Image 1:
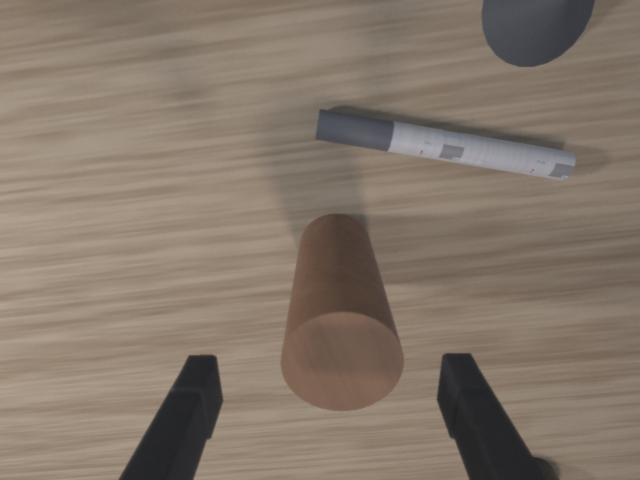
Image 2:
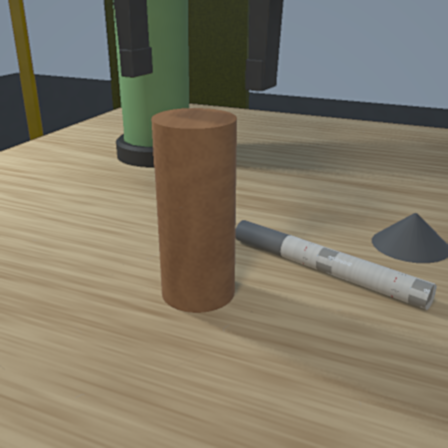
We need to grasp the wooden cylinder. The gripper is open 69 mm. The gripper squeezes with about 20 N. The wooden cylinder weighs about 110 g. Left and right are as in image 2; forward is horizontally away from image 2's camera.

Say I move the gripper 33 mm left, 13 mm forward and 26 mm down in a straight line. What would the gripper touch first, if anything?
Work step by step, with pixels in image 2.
Path of the gripper's tip: (195, 80) to (140, 122)
Height above the table: 127 mm to 101 mm
After 29 mm, a finger hits the wooden cylinder at (232, 115).
Answer: The wooden cylinder
